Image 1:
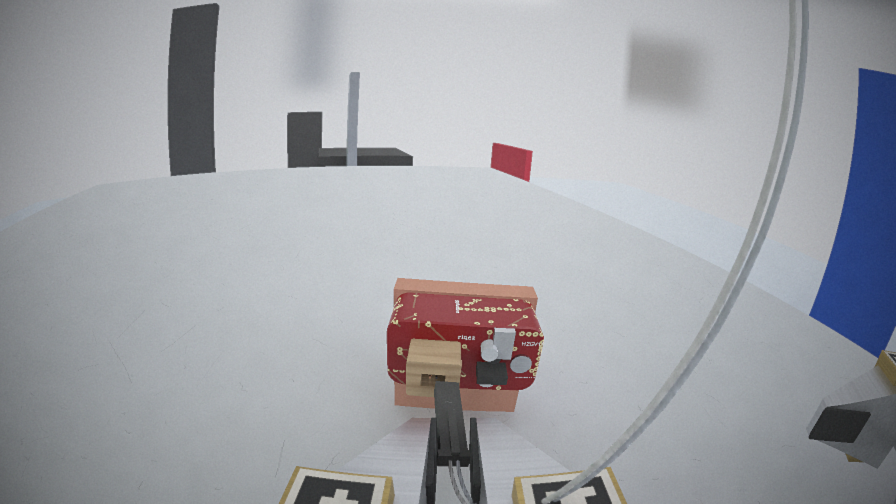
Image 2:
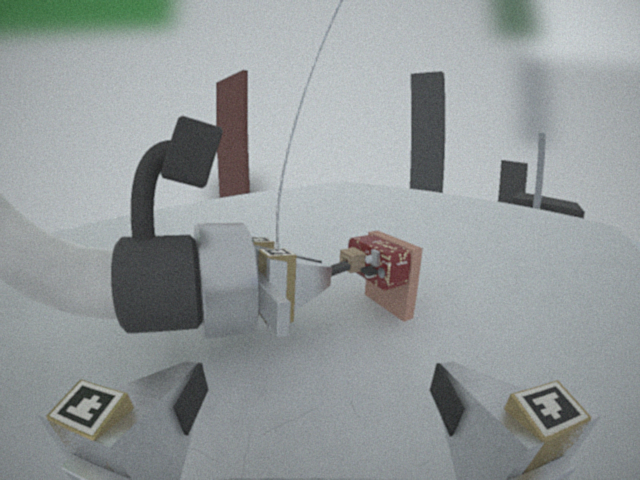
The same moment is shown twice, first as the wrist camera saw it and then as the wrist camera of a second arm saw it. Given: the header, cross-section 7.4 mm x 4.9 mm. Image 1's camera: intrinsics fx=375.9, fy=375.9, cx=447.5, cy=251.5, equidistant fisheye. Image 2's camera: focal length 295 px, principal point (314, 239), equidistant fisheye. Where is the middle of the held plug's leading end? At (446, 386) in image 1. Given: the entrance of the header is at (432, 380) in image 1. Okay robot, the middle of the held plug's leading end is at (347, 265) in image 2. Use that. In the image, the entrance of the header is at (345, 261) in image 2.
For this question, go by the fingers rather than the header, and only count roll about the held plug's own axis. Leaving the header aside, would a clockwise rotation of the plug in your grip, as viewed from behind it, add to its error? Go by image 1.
Yes

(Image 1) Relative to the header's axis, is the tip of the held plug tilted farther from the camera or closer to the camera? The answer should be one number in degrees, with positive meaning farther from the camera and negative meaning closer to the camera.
-4

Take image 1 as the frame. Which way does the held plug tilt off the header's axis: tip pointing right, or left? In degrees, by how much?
6° left

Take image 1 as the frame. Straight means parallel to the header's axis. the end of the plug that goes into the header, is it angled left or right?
left

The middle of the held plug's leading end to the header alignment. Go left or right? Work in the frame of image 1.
left

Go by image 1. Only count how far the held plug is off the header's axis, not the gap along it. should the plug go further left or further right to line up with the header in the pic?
further left

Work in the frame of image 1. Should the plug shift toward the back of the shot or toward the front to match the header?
Toward the front

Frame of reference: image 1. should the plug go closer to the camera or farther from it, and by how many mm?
closer to the camera, 1.4 mm

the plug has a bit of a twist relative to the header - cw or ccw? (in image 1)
cw

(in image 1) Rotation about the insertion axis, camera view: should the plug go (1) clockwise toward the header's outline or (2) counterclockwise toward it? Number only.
2
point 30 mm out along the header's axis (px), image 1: (426, 456)
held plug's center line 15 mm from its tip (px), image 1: (449, 423)
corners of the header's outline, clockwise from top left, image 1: (420, 373), (445, 375), (444, 387), (420, 385)
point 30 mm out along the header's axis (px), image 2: (308, 268)
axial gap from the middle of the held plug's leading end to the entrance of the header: 0.6 mm
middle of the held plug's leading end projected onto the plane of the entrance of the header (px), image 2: (348, 265)
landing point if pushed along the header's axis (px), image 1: (446, 384)

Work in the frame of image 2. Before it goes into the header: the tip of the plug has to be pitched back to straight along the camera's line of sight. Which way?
Toward the lens

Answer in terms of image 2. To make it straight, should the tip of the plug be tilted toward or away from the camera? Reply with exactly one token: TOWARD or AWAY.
TOWARD
